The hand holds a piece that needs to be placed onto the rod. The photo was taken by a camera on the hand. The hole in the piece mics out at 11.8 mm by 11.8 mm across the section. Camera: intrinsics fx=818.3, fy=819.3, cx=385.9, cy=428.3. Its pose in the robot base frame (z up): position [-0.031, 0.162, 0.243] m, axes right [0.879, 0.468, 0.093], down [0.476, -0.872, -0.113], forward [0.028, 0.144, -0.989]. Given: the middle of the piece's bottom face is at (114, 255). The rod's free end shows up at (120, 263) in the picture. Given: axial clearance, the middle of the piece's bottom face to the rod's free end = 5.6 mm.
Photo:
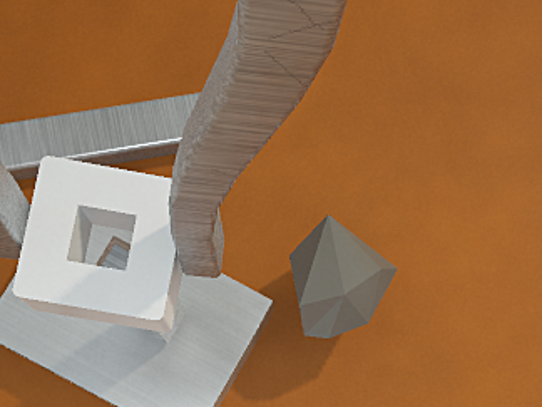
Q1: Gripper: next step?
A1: Turn the piece 19 degrees clockwise, as seen from its back end. Then slide it straight on.
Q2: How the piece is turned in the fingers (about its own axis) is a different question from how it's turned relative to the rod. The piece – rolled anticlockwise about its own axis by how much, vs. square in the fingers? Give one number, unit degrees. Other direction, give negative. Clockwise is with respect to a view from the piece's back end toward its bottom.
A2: -5
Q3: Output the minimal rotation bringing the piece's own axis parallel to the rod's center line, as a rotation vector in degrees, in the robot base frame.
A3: [0, 0, 0]
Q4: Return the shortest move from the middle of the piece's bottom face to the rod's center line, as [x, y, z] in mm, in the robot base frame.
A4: [-0.1, 0.0, 0.0]
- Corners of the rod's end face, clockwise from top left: (114, 243), (140, 257), (125, 282), (99, 268)
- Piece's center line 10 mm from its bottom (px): (103, 239)
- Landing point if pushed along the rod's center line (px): (120, 263)
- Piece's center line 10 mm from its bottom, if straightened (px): (103, 239)
